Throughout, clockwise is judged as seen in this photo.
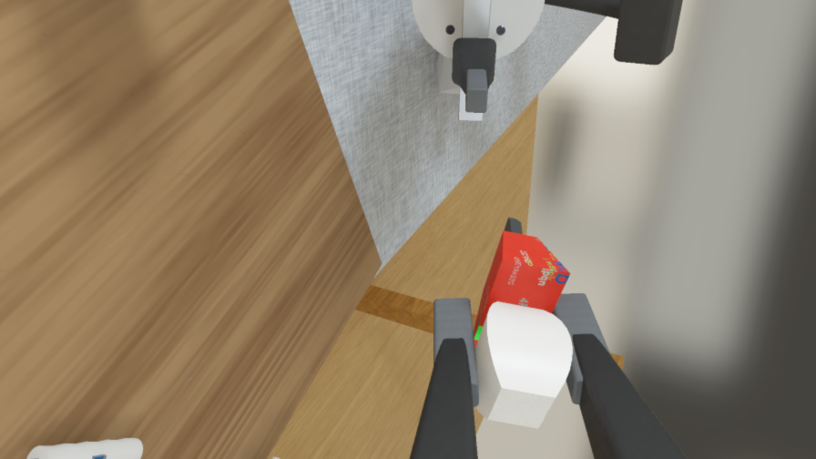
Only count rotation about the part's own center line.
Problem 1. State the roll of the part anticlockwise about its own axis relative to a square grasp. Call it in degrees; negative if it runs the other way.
-14

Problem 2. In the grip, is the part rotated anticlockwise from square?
No
